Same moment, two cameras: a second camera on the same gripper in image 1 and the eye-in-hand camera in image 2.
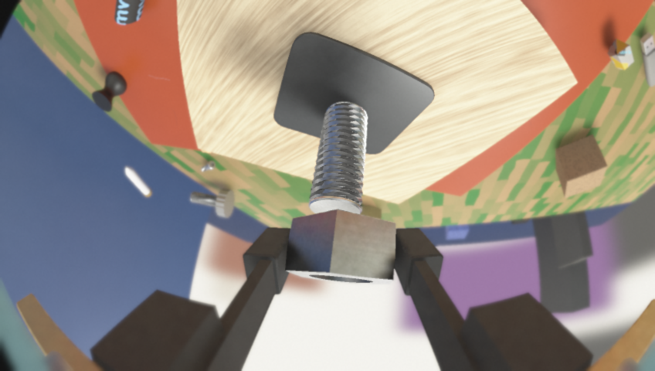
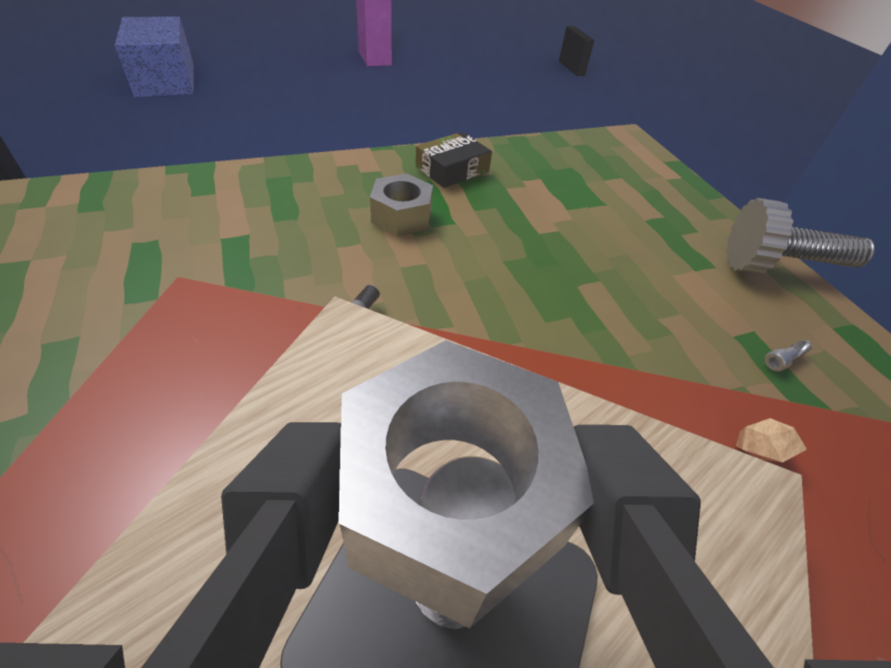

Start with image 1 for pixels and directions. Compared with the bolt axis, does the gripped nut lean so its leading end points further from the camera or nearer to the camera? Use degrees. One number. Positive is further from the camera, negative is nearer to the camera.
0.0
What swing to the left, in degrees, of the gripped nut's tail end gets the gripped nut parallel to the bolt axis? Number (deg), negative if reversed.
0.0
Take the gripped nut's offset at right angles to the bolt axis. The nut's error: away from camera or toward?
Toward the camera.
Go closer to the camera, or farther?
Farther.
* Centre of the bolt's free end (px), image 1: (334, 210)
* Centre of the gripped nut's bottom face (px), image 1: (346, 229)
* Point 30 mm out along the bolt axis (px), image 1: (324, 295)
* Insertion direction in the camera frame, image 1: [0.11, -0.88, 0.45]
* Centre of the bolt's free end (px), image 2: (475, 504)
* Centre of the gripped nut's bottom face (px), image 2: (451, 497)
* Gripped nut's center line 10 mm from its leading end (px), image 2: (457, 467)
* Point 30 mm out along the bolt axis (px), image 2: (503, 408)
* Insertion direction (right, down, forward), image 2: [-0.07, 0.67, 0.74]
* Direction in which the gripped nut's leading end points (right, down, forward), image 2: [-0.07, 0.67, 0.74]
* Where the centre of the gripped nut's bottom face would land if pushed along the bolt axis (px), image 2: (448, 515)
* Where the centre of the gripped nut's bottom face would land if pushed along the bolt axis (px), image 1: (348, 209)
